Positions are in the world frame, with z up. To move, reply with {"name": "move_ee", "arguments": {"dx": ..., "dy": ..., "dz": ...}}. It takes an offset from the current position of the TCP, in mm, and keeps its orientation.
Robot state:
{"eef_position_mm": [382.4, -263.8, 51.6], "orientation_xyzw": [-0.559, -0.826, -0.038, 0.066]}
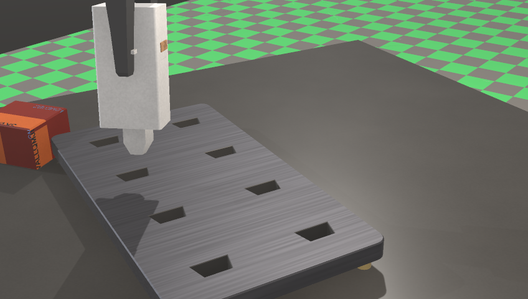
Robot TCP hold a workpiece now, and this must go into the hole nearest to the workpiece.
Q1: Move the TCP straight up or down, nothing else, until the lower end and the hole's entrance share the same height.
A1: {"name": "move_ee", "arguments": {"dx": 0.0, "dy": 0.0, "dz": -10.6}}
